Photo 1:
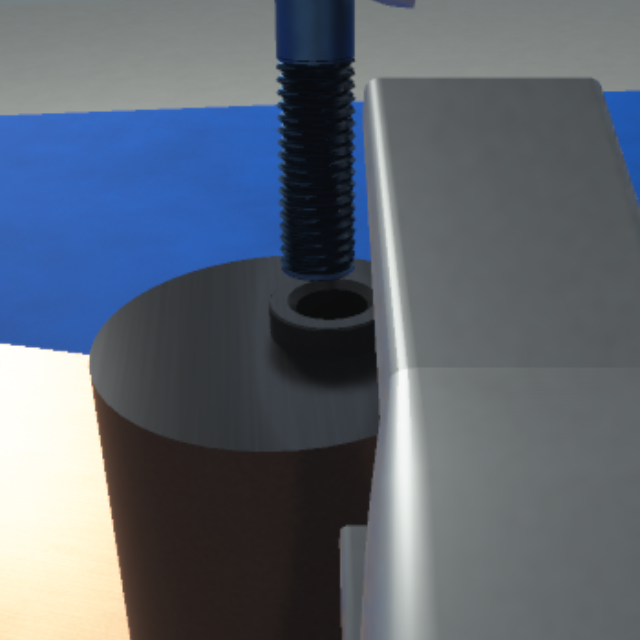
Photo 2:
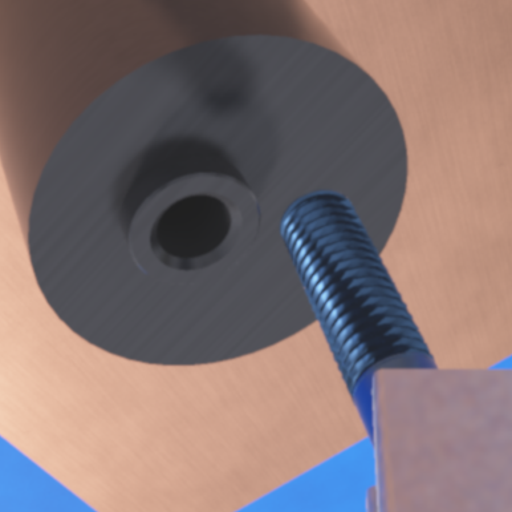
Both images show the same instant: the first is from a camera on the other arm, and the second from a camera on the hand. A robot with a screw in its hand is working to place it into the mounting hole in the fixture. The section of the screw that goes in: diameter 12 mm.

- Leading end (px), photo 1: [318, 268]
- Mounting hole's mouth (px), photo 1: [331, 298]
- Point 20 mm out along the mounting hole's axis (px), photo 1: [327, 193]
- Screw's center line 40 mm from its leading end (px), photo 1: [314, 11]
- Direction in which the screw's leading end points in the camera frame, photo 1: [0.02, 0.94, 0.35]
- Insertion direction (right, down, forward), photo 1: [0.05, 0.90, 0.43]
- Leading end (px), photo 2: [316, 219]
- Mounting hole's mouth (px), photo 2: [197, 232]
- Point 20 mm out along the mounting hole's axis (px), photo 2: [237, 312]
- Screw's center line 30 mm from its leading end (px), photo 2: [385, 364]
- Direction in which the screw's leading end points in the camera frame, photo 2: [-0.31, -0.72, 0.61]
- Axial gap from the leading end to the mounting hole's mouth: 14.5 mm
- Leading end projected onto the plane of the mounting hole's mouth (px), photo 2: [281, 166]
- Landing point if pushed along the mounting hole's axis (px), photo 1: [321, 348]

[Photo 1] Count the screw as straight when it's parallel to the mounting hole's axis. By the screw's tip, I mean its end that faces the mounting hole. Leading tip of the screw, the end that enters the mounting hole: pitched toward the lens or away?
Toward the lens

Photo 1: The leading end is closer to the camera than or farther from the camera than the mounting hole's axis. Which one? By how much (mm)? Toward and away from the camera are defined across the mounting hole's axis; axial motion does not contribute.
Closer, 17.5 mm

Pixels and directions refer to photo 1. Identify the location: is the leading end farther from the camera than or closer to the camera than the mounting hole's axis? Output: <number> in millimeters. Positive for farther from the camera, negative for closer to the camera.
-17.5

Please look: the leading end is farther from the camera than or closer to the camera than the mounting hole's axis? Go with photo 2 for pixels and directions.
Closer

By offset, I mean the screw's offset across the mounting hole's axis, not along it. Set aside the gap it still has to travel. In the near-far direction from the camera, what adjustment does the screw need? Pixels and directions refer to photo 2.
Move it farther from the camera.
